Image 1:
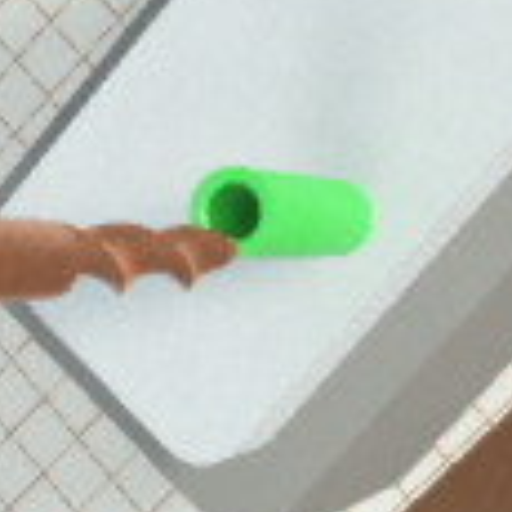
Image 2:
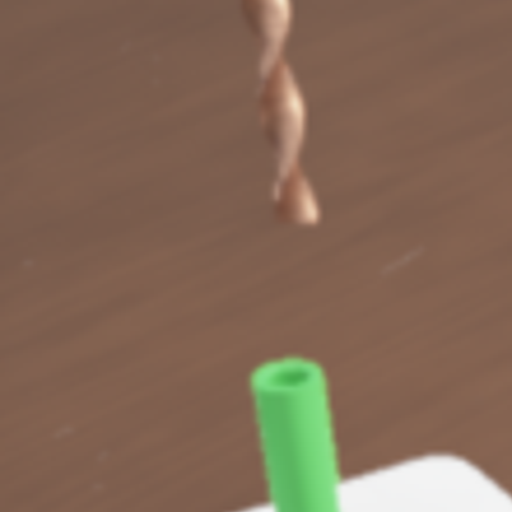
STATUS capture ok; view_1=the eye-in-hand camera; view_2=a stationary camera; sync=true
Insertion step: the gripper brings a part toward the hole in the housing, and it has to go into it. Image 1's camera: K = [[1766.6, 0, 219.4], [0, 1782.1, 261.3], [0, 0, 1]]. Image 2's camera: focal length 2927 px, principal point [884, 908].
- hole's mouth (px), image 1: [231, 211]
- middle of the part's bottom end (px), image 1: [208, 258]
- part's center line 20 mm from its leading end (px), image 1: [135, 258]
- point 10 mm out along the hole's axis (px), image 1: [203, 210]
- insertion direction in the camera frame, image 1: [0.35, -0.01, 0.94]
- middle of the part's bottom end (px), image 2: [295, 219]
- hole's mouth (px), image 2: [287, 376]
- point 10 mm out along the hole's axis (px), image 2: [278, 321]
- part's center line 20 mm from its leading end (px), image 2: [277, 97]
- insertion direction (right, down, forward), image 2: [0.02, 0.81, 0.59]
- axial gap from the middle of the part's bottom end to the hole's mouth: 0.0308 m
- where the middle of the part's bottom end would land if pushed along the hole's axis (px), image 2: [321, 395]
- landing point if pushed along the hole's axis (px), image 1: [296, 257]
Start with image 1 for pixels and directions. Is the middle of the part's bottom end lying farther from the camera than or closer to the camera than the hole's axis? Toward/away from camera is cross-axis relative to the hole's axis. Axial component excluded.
closer
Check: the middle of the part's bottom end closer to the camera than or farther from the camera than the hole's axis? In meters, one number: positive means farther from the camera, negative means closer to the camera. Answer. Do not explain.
-0.0087
